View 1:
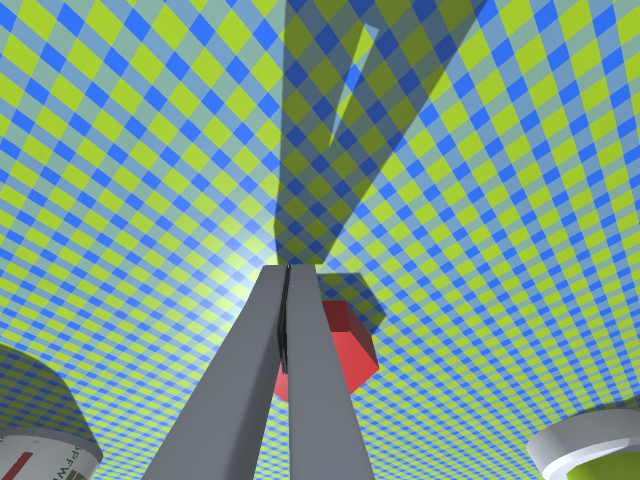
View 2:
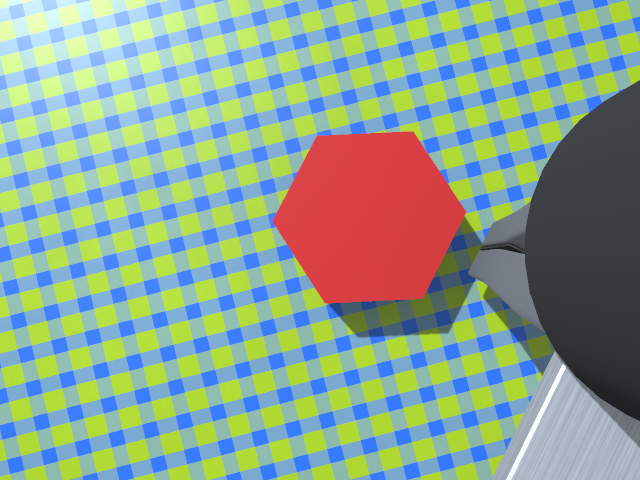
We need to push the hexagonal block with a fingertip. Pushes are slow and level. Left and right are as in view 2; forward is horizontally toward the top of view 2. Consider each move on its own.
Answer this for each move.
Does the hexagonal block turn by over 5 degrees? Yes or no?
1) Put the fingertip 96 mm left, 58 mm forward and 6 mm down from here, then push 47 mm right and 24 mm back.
Yes
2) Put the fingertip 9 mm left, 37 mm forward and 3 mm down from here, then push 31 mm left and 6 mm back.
Yes
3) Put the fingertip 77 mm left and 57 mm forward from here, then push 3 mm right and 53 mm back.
Yes
